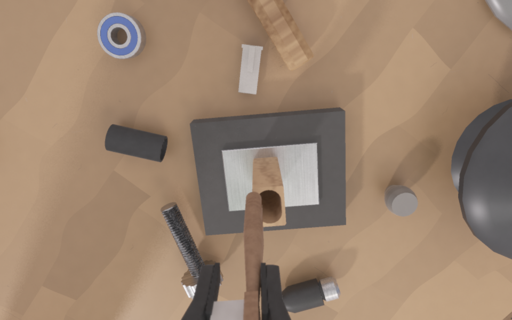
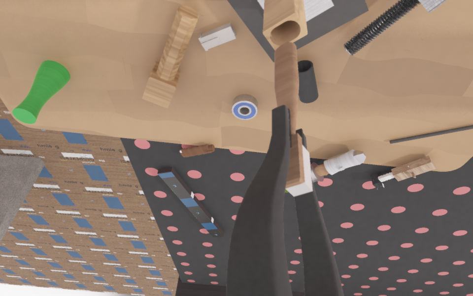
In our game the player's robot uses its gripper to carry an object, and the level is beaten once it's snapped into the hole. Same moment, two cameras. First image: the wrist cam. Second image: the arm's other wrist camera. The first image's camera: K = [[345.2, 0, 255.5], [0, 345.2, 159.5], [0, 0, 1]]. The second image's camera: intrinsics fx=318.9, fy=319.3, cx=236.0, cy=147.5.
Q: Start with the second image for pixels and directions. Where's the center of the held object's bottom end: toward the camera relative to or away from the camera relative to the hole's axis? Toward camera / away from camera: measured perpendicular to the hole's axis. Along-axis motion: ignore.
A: away

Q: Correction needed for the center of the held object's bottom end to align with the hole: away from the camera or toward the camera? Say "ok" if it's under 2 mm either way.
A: toward

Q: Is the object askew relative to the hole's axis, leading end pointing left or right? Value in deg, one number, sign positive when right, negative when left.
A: 0

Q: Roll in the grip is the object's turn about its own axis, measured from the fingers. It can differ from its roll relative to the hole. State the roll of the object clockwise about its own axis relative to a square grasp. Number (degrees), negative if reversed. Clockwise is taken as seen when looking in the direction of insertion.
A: -5

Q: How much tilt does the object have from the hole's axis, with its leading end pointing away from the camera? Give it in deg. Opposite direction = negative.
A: 0

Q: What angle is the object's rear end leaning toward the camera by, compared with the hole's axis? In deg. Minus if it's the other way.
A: 0

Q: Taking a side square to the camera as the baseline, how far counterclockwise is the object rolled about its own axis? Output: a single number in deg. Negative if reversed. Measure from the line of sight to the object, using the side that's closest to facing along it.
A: 28

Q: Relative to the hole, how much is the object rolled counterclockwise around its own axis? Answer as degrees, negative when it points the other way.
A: 0
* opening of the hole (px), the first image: x=269, y=207
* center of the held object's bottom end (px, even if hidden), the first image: x=254, y=201
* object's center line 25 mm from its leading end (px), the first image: x=253, y=225
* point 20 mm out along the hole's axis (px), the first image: x=270, y=225
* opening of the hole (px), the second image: x=285, y=33
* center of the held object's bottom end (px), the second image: x=285, y=46
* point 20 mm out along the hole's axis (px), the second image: x=285, y=52
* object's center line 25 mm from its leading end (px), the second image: x=286, y=72
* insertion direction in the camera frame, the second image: [0.08, -0.77, 0.64]
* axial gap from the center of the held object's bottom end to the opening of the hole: 0.8 mm
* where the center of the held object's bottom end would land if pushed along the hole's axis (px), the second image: x=285, y=46
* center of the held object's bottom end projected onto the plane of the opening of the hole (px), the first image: x=254, y=200
